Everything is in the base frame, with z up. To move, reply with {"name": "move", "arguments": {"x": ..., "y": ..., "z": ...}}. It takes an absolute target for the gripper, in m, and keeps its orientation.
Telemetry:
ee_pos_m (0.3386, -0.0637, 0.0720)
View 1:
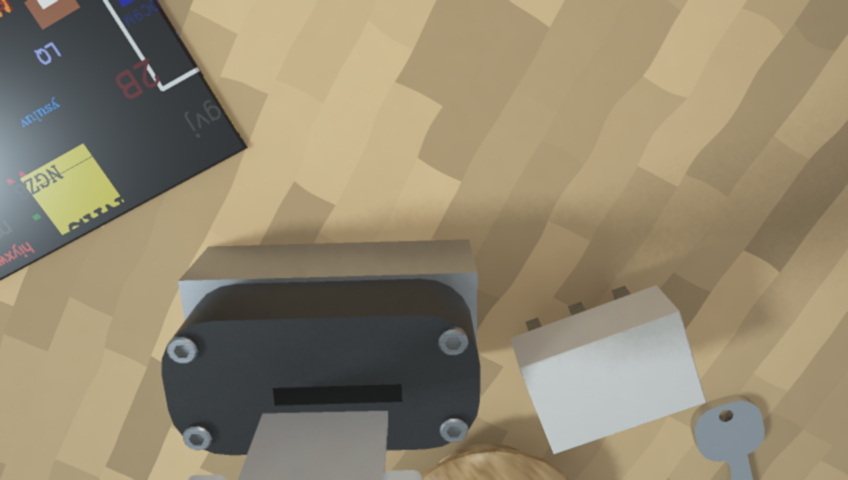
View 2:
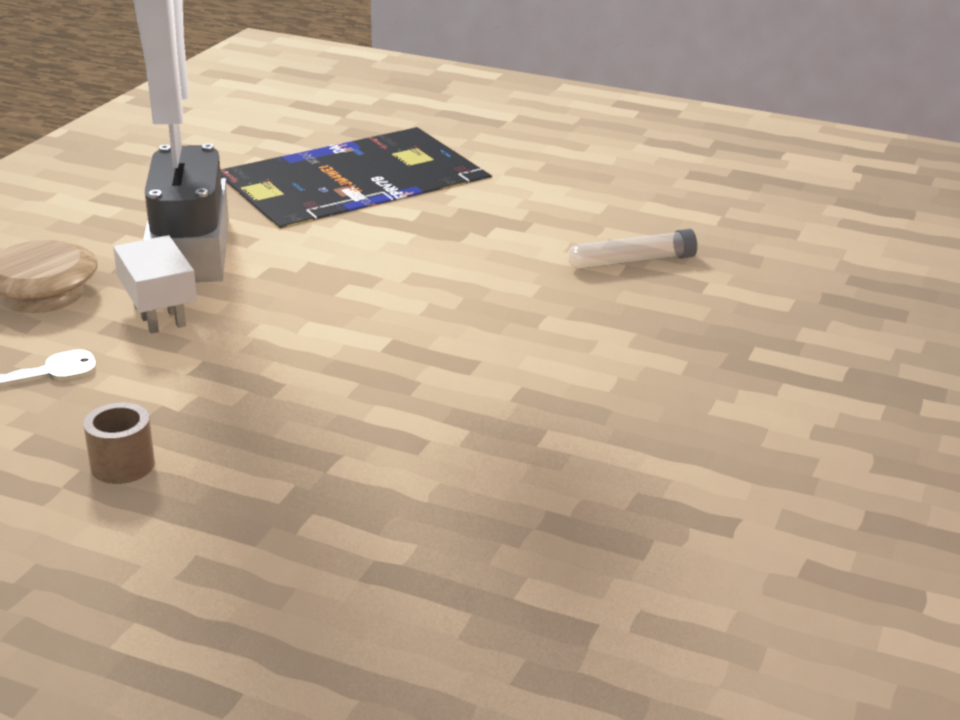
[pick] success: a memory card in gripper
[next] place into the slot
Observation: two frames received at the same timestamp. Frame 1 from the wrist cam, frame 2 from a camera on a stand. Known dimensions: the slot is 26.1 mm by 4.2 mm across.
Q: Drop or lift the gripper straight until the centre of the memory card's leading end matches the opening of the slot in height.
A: {"name": "move", "arguments": {"x": 0.3386, "y": -0.0637, "z": 0.0646}}
